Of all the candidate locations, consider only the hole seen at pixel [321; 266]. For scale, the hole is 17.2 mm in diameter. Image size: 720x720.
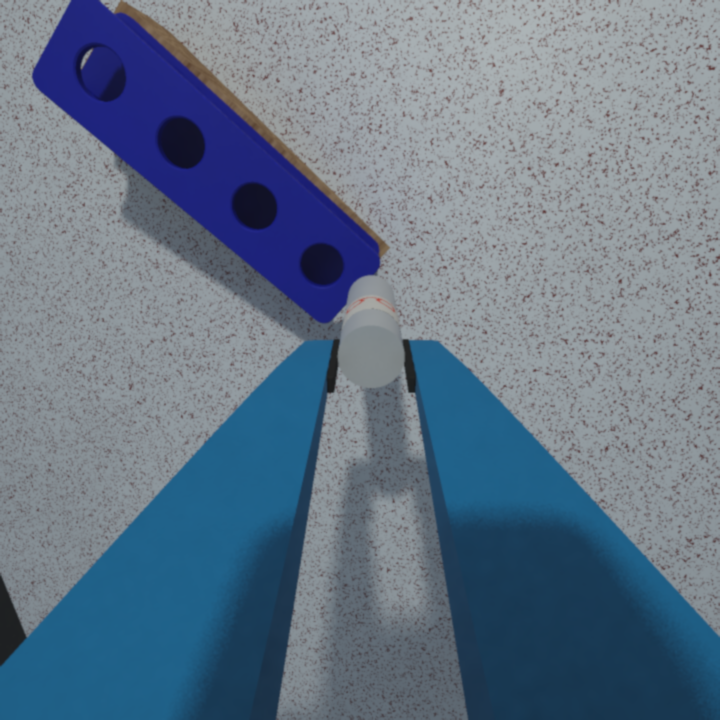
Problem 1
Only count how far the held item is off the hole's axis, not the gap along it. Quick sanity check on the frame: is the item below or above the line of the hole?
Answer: Below

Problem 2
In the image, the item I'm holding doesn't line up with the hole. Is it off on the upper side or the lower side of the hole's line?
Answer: lower

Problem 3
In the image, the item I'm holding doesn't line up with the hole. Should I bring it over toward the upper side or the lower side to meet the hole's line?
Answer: upper

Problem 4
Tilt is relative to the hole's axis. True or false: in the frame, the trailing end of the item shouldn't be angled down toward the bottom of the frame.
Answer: False

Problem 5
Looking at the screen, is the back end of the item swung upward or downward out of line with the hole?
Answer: upward

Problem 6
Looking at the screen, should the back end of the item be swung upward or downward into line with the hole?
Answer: downward

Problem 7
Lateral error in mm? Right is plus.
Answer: 19.5 mm

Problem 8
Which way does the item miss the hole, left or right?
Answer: right

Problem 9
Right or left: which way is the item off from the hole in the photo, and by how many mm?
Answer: Right, 19.5 mm
